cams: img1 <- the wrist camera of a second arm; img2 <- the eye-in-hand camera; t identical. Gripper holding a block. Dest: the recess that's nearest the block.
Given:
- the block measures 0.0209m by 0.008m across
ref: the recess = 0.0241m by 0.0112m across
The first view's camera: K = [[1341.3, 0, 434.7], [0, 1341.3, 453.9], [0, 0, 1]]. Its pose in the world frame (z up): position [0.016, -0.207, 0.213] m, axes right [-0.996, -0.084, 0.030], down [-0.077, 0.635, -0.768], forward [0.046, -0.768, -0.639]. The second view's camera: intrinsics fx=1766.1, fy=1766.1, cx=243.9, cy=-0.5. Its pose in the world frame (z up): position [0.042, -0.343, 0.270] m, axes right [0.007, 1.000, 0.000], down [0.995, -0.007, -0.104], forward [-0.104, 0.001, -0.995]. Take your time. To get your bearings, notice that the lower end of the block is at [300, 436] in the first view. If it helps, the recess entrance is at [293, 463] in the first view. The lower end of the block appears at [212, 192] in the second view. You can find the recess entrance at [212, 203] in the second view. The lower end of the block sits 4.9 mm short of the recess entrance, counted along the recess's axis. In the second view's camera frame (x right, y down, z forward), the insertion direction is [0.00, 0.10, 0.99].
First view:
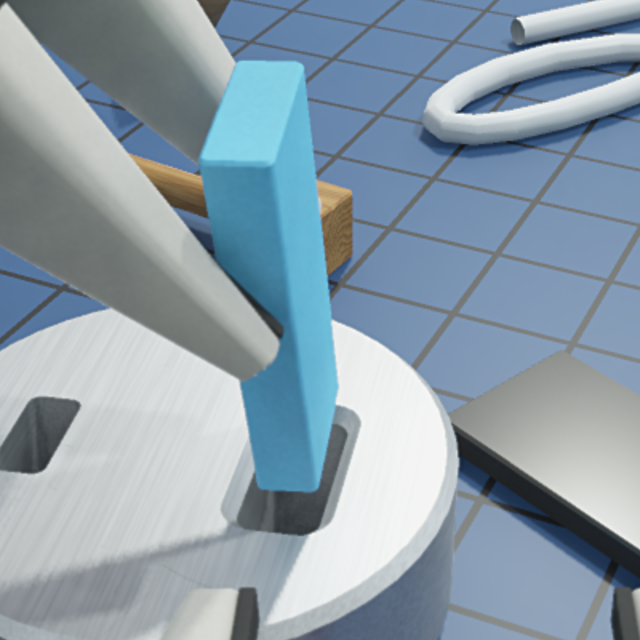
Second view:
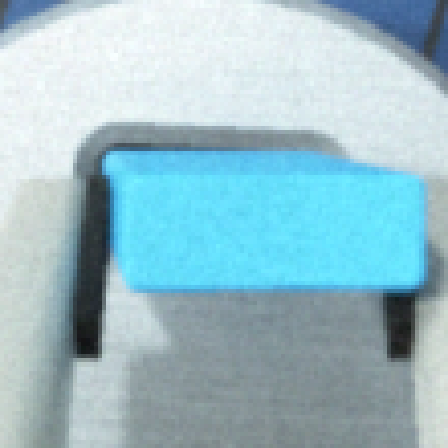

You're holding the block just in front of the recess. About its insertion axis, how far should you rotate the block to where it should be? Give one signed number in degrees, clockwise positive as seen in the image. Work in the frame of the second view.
+3°
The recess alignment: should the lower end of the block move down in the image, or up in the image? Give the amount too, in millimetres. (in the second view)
Down, 1.0 mm
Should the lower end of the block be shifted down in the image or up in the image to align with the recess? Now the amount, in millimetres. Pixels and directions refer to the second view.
Down, 1.0 mm
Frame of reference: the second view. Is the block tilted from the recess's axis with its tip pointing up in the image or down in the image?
Up
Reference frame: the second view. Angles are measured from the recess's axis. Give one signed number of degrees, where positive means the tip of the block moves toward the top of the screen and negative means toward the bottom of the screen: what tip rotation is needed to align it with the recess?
-3
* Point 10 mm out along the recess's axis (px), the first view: [291, 405]
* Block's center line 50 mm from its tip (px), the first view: [252, 108]
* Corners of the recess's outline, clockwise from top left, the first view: [274, 406], [350, 414], [315, 527], [231, 517]
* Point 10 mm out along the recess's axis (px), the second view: [211, 204]
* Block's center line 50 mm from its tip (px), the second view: [277, 233]
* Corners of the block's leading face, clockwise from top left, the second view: [108, 155], [314, 155], [314, 229], [108, 230]
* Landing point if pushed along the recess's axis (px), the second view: [213, 192]
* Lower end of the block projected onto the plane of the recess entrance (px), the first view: [301, 464]
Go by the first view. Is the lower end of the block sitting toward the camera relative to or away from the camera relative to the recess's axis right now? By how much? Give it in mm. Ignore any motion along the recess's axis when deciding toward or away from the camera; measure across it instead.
Toward, 0.2 mm
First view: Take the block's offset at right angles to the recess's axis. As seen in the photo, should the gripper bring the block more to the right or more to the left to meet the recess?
It should bring it more to the left.
